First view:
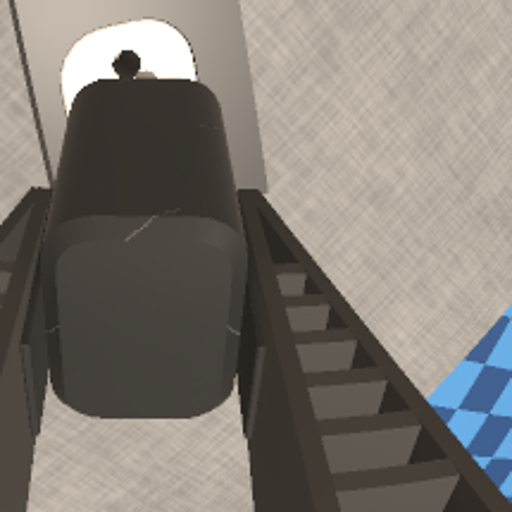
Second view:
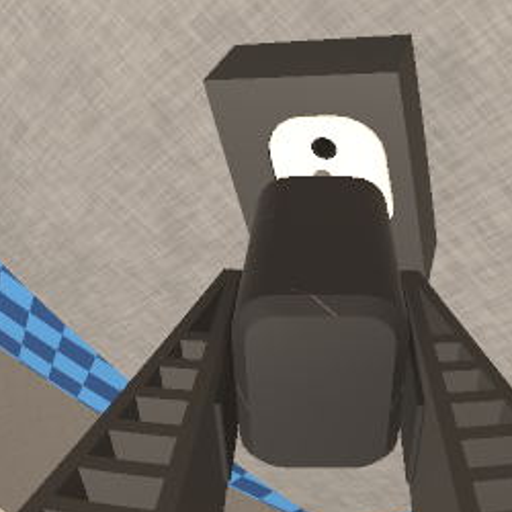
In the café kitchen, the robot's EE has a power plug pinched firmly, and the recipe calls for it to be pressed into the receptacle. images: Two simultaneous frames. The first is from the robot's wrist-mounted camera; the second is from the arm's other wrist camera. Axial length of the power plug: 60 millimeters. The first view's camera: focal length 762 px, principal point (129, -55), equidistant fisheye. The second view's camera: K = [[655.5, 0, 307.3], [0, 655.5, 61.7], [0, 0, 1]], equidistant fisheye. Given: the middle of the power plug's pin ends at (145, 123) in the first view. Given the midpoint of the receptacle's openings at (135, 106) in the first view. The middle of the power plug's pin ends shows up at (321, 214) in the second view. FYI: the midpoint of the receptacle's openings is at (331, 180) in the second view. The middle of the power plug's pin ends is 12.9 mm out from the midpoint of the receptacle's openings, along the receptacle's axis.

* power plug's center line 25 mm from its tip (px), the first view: (144, 193)
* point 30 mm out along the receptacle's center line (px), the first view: (177, 149)
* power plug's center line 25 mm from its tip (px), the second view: (321, 275)
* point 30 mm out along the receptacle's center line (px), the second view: (293, 264)
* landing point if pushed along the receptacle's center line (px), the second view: (335, 181)
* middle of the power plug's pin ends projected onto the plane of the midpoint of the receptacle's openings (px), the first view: (129, 106)
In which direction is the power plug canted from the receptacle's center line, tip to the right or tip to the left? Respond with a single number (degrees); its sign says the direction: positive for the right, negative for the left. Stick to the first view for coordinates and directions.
15.0
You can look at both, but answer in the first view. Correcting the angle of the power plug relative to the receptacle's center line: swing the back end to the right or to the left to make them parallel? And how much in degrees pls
15.0° right
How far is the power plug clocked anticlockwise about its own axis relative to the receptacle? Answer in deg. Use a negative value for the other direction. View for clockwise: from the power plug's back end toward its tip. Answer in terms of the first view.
-9.5
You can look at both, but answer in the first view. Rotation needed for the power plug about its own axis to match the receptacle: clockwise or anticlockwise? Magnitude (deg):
9.5° anticlockwise
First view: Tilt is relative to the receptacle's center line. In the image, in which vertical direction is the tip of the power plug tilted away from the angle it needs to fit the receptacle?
Up
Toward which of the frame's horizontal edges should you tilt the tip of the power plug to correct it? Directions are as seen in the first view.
Toward the bottom edge
